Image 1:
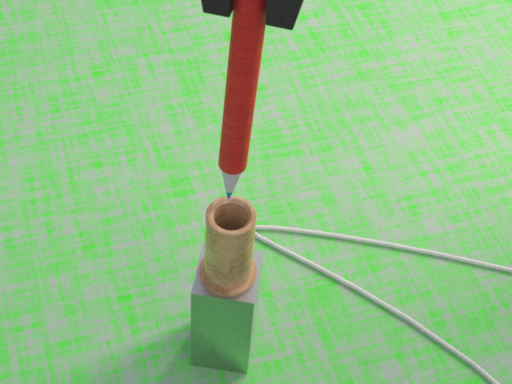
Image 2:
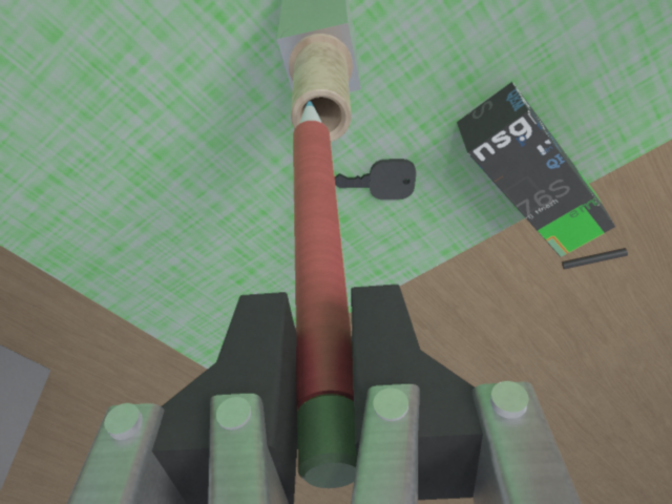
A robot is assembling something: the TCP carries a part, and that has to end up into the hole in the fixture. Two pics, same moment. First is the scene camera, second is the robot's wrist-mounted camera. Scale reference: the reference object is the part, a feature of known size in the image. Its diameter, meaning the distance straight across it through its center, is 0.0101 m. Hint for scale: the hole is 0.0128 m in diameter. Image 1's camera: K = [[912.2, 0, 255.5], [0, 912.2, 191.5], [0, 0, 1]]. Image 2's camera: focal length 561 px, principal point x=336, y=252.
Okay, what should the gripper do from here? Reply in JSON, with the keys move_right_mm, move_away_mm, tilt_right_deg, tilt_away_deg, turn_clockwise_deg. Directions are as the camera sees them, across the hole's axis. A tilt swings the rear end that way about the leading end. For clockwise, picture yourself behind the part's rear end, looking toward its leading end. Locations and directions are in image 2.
{"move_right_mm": 3.6, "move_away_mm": 5.7, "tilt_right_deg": -2, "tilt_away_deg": 0, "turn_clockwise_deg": 0}
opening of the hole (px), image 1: x=231, y=214
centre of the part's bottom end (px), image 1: x=228, y=197
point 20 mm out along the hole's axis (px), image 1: x=233, y=178
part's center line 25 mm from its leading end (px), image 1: x=233, y=152
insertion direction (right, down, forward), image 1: [-0.06, 0.64, 0.77]
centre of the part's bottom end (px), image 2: x=309, y=102
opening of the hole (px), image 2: x=321, y=117
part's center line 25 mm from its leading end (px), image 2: x=312, y=148
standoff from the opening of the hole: 1 mm
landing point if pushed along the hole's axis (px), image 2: x=309, y=100
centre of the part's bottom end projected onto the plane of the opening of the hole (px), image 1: x=228, y=200
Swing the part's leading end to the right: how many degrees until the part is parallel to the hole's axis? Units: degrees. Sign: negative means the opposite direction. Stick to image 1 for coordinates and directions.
2
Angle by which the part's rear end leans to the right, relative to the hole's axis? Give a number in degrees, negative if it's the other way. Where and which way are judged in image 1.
2
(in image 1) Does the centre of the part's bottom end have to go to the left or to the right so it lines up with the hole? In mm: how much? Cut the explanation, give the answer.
1 mm right
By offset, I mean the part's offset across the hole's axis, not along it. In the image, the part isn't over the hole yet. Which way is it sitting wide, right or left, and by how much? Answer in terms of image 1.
Left, 1 mm
